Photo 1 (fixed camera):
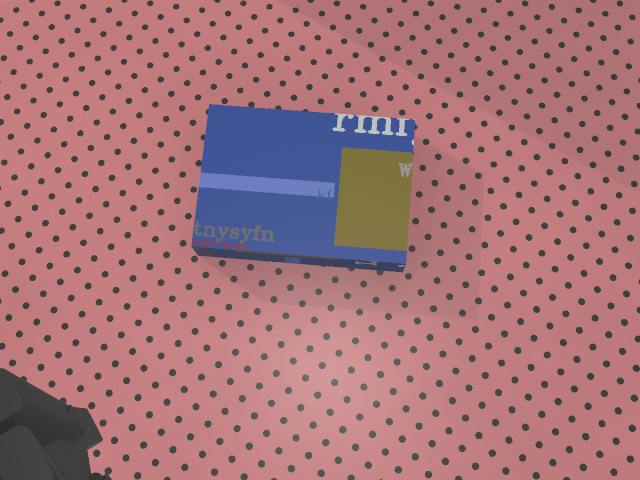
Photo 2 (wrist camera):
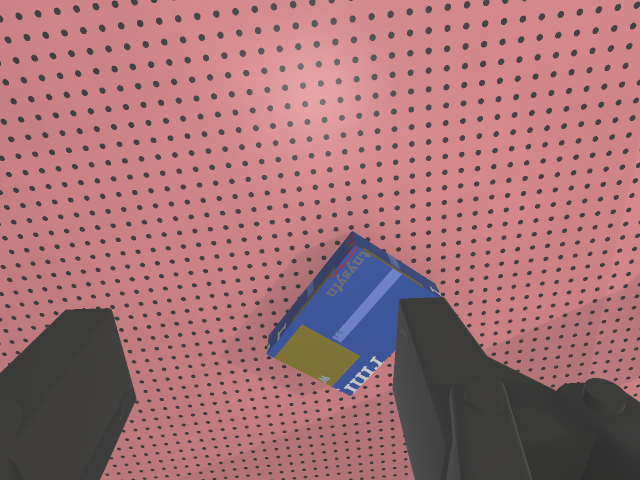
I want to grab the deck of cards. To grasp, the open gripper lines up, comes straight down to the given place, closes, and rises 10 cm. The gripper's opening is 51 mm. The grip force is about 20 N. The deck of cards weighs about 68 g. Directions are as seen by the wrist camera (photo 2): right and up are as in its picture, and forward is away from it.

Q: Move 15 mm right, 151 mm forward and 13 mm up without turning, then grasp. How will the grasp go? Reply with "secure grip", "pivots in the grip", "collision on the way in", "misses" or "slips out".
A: collision on the way in

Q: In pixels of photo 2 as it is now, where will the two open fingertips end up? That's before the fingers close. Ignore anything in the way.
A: (278, 256) and (374, 253)

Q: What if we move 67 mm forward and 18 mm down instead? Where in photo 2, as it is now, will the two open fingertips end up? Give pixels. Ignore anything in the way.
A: (212, 356) and (361, 351)

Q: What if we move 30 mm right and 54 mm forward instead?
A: (298, 310) and (461, 305)

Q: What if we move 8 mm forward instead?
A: (142, 346) and (388, 338)

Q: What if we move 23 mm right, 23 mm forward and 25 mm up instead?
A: (262, 227) and (473, 221)

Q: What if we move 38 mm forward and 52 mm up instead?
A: (186, 131) and (371, 126)

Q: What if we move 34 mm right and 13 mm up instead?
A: (303, 286) and (571, 277)
